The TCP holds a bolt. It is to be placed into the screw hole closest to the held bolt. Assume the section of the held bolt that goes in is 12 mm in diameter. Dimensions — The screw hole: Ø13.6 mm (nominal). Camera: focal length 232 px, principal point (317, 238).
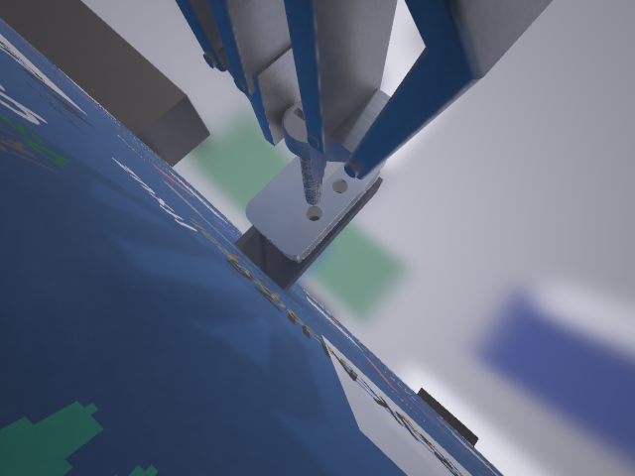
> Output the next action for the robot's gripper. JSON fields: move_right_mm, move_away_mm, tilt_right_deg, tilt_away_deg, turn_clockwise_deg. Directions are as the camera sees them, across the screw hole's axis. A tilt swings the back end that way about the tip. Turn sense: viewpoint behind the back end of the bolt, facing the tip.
{"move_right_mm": 0.0, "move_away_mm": -0.1, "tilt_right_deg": 0, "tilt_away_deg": 0, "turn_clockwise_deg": 0}
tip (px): (313, 197)
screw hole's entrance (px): (314, 213)
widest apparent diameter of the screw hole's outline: 16 px
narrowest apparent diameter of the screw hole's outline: 15 px
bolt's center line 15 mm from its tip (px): (312, 188)
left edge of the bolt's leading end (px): (305, 198)
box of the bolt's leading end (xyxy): [305, 190, 321, 205]
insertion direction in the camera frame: [0.00, 0.24, 0.97]
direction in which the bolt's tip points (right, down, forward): [0.00, 0.24, 0.97]
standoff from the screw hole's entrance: 31.5 mm
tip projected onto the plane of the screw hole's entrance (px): (314, 213)
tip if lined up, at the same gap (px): (313, 197)
